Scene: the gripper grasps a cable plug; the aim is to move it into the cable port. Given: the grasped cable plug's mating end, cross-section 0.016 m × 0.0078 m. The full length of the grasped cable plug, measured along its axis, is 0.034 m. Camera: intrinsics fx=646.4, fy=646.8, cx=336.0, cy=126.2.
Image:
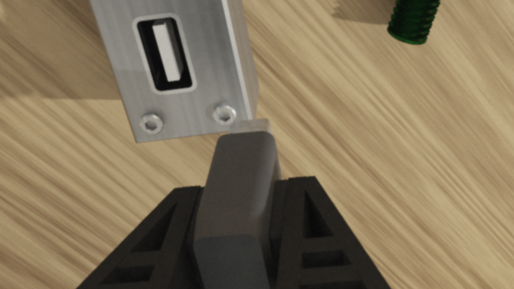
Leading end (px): (256, 153)
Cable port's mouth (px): (165, 55)
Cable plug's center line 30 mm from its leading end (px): (238, 259)
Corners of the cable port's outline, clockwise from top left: (135, 21), (175, 16), (193, 87), (156, 91)
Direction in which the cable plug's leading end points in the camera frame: [-0.01, -0.53, 0.85]
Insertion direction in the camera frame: [-0.05, -0.52, 0.85]
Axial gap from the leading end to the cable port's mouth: 17 mm
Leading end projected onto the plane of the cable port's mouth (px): (261, 110)
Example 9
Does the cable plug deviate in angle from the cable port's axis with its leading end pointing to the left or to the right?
Right
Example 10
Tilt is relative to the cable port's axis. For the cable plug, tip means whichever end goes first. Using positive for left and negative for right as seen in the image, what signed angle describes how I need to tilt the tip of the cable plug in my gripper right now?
2°
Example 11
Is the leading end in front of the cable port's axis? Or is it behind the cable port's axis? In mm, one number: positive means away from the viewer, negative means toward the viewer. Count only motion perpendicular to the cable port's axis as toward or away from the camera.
+7
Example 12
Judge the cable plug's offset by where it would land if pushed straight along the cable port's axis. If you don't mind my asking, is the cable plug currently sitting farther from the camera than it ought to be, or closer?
farther
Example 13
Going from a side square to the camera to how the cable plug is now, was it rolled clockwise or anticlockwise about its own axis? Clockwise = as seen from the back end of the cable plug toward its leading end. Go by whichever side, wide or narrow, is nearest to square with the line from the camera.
Anticlockwise
